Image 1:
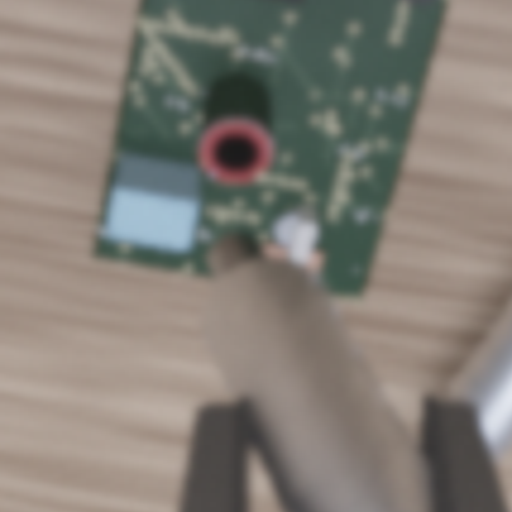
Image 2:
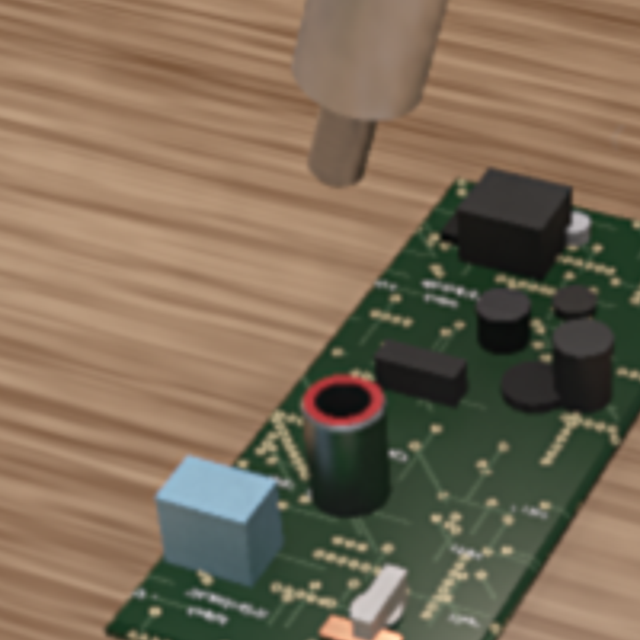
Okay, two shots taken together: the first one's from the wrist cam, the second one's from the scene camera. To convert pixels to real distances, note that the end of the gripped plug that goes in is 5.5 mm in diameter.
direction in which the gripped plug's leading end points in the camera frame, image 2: [-0.24, 0.64, 0.73]
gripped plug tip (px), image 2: (333, 174)

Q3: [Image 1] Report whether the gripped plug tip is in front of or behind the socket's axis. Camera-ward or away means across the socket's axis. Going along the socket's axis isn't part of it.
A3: in front

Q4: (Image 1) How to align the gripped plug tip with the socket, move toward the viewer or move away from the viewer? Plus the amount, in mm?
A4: away, 3.0 mm
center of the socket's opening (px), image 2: (343, 400)
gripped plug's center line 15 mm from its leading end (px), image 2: (366, 41)

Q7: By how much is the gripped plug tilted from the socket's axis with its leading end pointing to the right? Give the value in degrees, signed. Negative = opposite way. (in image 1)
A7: -16

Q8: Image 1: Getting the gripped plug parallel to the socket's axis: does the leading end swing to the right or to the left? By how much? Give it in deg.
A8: right, 16 degrees
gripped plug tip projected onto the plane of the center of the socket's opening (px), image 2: (350, 381)
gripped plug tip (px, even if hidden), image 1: (233, 250)
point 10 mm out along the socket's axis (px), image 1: (235, 199)
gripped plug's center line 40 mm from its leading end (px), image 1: (365, 510)
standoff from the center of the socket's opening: 24.6 mm

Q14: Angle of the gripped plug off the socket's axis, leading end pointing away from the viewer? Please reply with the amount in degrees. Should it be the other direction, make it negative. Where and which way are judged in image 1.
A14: 1
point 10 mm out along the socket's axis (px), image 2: (336, 319)
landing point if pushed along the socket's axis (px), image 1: (235, 129)
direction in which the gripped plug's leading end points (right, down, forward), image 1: [-0.26, -0.35, 0.90]
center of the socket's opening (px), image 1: (236, 153)
